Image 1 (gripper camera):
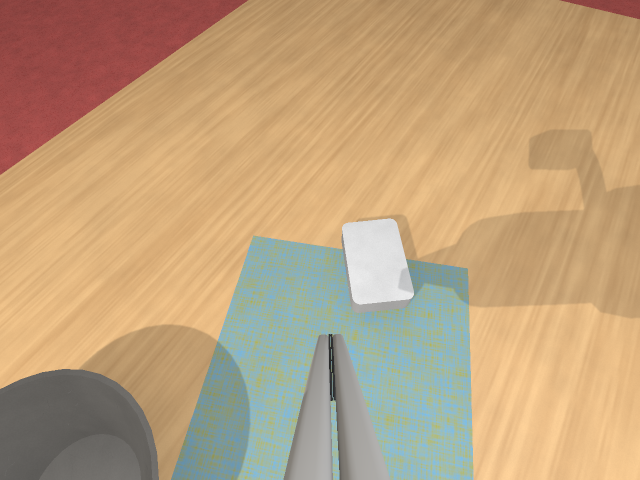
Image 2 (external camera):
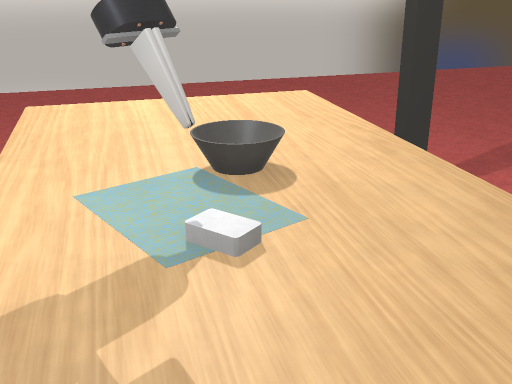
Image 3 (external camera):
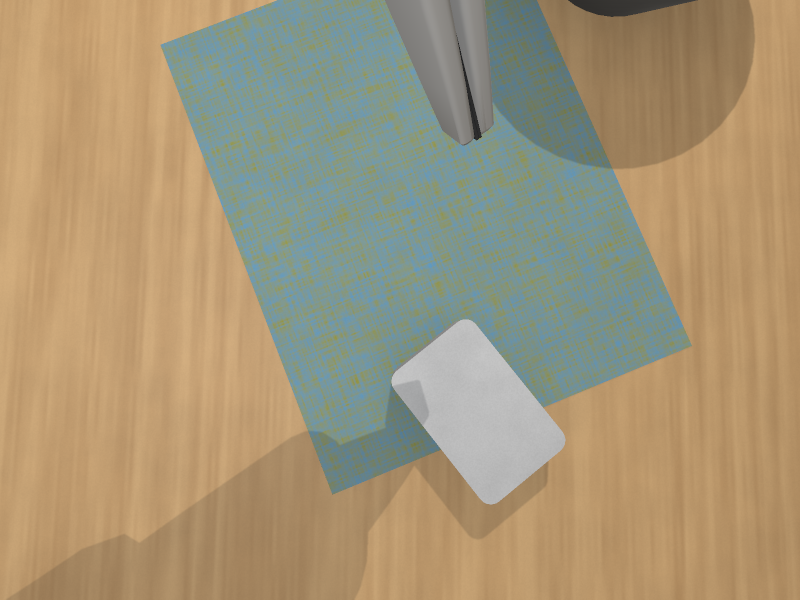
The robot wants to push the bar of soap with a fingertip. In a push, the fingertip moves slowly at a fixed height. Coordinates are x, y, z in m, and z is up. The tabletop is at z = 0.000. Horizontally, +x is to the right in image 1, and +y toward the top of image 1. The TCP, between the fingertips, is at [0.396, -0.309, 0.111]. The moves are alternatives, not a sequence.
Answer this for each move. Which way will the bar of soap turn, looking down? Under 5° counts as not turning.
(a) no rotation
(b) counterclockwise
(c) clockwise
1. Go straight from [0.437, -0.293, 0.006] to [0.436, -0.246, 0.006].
a
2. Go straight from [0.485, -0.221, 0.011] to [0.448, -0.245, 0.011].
c
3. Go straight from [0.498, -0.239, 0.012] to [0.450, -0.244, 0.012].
c
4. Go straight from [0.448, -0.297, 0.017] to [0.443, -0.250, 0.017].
a
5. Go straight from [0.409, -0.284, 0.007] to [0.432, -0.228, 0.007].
a
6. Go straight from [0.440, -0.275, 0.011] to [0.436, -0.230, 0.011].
a
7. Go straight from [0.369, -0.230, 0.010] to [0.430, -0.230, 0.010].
b
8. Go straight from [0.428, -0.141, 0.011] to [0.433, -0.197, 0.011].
a
